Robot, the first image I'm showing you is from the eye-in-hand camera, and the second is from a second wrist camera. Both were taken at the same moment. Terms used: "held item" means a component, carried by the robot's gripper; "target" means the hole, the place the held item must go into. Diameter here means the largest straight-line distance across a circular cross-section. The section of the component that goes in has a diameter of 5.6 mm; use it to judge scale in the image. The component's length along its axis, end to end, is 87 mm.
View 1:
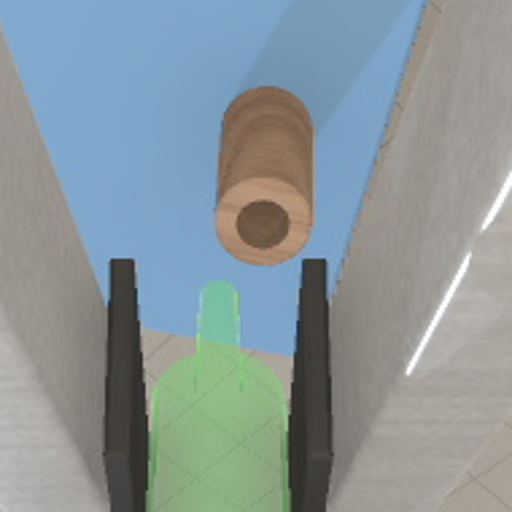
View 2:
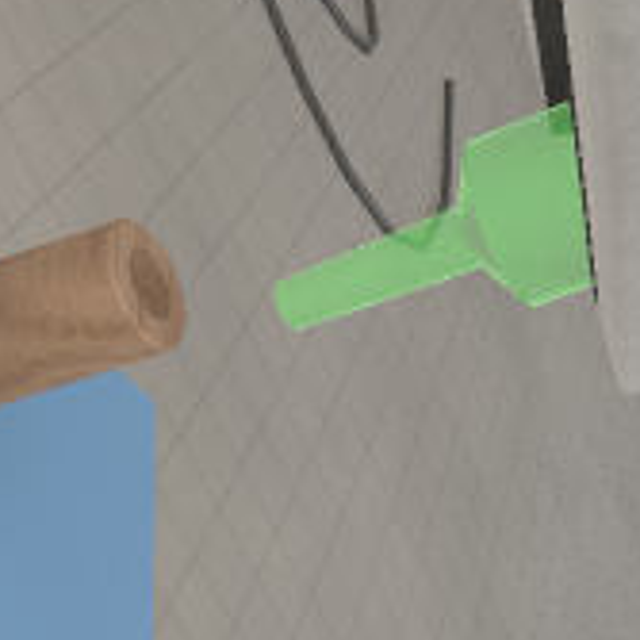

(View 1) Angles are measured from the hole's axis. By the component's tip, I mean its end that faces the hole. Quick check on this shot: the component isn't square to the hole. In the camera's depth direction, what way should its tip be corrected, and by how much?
Toward the camera, 2°
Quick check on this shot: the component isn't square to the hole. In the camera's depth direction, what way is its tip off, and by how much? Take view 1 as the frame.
Away from the camera, 2°
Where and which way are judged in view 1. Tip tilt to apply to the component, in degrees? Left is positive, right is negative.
-2°
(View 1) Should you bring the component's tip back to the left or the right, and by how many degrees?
The right, 2°
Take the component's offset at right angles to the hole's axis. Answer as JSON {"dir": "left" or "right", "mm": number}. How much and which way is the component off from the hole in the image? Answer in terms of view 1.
{"dir": "left", "mm": 5.1}
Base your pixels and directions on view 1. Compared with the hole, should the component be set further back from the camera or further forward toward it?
Further forward
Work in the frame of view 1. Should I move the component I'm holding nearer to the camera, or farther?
I should move it nearer.
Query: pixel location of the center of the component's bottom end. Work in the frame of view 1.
[218, 296]
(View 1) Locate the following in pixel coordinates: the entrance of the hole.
[262, 224]
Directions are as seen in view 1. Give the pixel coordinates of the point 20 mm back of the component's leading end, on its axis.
[218, 399]
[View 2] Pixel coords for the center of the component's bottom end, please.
[287, 306]
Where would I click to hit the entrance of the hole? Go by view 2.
[150, 283]
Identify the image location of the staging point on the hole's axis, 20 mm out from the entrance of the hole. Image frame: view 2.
[353, 217]
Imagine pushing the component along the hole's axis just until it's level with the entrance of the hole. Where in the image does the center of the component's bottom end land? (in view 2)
[169, 344]
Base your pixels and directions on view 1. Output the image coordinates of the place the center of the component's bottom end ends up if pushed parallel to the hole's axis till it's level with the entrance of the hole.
[221, 239]
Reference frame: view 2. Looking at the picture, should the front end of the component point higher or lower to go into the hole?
higher
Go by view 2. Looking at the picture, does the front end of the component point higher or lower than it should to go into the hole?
lower
